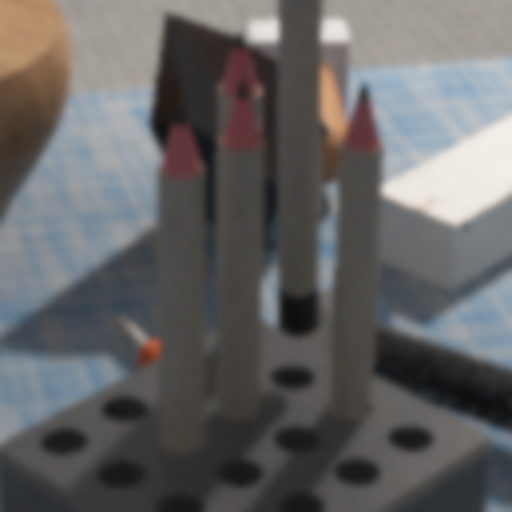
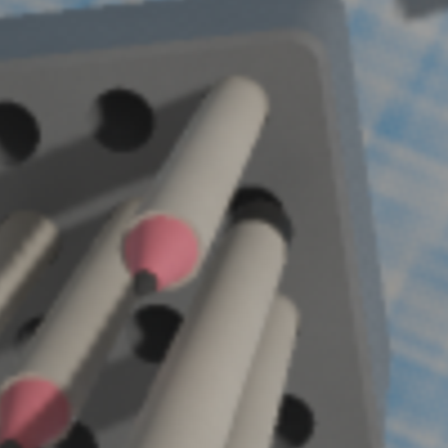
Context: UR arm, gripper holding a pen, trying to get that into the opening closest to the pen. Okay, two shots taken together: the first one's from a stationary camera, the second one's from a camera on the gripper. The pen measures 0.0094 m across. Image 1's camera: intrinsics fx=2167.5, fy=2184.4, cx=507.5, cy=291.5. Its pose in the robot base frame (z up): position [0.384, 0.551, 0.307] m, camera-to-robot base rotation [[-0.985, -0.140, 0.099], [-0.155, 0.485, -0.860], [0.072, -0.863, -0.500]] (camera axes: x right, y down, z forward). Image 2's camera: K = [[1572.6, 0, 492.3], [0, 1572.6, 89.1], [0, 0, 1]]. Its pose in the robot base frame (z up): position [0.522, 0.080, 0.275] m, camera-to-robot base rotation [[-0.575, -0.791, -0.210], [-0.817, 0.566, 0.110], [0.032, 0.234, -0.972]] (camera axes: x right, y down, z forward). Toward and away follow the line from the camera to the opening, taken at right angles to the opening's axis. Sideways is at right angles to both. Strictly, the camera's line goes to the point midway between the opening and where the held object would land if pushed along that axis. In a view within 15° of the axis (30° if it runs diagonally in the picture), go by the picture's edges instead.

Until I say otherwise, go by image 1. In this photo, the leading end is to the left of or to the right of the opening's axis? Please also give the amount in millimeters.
1 mm right
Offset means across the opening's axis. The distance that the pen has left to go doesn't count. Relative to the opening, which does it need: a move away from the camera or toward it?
toward
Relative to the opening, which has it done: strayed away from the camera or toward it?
away
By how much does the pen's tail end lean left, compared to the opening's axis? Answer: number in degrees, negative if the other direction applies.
1
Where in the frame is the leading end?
(298, 328)
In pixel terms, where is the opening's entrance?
(292, 377)
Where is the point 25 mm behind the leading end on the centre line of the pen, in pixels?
(298, 229)
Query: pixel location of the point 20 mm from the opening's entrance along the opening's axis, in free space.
(294, 300)
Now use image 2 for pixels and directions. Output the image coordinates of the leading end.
(261, 228)
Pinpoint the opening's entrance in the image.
(251, 216)
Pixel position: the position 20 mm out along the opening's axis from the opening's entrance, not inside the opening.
(235, 260)
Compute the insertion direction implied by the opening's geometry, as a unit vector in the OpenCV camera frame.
[-0.03, -0.23, 0.97]
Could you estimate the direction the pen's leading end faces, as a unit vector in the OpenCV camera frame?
[-0.02, -0.22, 0.98]
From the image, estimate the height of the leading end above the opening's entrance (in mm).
11
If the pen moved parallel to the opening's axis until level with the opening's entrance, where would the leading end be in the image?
(269, 206)
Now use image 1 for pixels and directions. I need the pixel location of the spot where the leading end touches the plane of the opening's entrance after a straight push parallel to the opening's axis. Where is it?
(297, 370)
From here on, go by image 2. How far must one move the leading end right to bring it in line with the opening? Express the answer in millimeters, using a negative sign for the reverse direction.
-2
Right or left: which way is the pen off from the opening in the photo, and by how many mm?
Right, 2 mm
